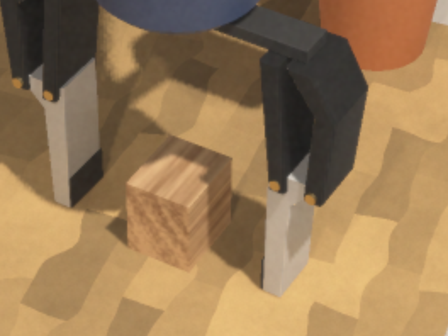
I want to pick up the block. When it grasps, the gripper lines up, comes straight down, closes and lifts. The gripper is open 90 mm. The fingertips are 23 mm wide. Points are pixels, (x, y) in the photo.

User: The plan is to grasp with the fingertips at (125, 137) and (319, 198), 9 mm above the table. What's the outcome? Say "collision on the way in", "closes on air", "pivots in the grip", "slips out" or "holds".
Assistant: closes on air
